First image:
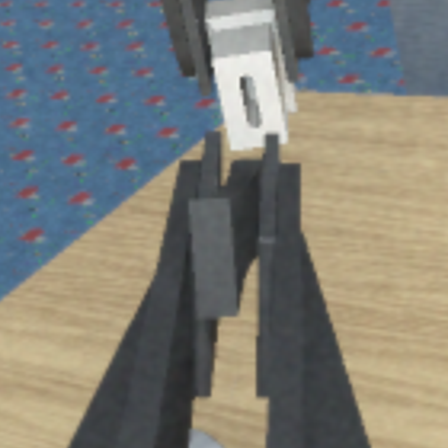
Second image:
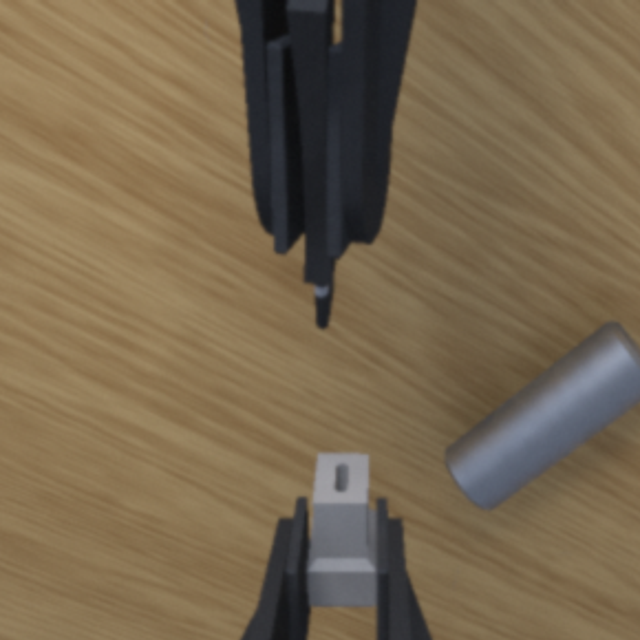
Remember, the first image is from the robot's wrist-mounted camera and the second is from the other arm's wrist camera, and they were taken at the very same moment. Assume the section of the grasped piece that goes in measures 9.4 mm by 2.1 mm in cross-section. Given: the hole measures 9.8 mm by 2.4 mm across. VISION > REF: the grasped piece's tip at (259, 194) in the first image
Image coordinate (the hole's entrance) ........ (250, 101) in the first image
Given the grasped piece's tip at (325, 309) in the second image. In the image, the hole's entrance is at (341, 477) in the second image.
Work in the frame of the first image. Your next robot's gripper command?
Tilt the grasped piece's rear end 6° to the right and 22° away from the viewer, pivoting on its leading end. Turn it 4° anticlockwise, as seen from its rear end. Shift the grasped piece 1.8 mm to the left and 0.8 mm away from the viewer. Then guide it straight in.
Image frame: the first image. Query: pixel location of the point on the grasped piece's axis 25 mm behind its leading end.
(240, 221)
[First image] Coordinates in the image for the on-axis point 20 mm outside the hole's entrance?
(248, 159)
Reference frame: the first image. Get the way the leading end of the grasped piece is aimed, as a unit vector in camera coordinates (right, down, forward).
[0.06, -0.14, 0.99]
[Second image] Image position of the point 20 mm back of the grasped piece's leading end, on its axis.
(321, 204)
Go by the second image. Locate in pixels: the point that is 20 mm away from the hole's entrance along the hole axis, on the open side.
(339, 376)
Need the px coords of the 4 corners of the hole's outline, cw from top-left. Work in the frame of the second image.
(336, 464), (349, 464), (347, 492), (334, 491)
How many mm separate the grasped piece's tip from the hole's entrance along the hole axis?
32.1 mm
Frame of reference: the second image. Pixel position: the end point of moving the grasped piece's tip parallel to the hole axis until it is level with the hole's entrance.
(331, 478)
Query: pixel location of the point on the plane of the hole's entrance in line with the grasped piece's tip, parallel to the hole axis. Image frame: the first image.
(261, 97)
